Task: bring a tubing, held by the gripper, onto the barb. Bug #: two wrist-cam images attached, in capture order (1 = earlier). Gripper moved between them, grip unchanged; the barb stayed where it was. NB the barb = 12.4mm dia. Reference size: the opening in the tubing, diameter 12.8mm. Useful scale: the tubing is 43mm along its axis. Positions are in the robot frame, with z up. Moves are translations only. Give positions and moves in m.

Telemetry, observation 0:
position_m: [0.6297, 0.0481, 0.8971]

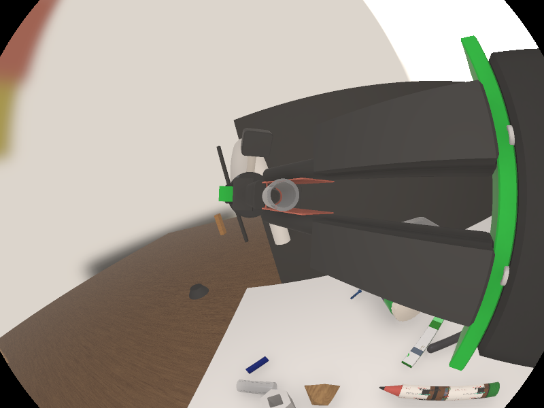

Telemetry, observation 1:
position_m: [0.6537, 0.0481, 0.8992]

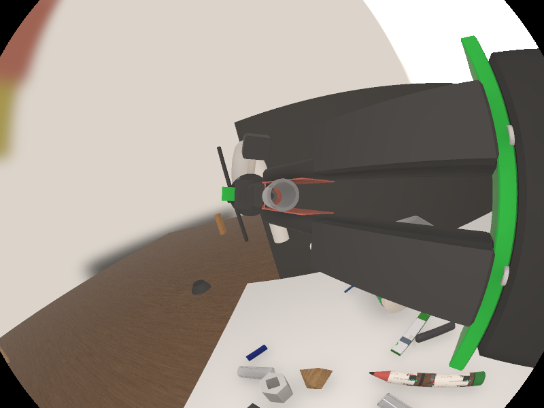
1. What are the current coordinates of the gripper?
[0.6537, 0.0481, 0.8992]
